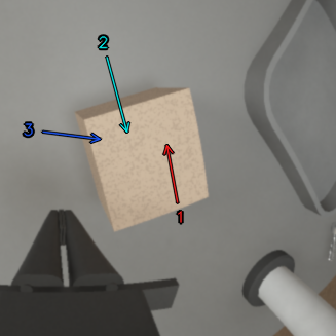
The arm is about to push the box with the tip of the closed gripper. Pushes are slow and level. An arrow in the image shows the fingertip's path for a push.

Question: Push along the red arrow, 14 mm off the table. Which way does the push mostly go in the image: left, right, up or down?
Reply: up

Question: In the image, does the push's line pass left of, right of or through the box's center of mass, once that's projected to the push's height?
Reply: Right of it

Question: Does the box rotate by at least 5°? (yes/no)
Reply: yes
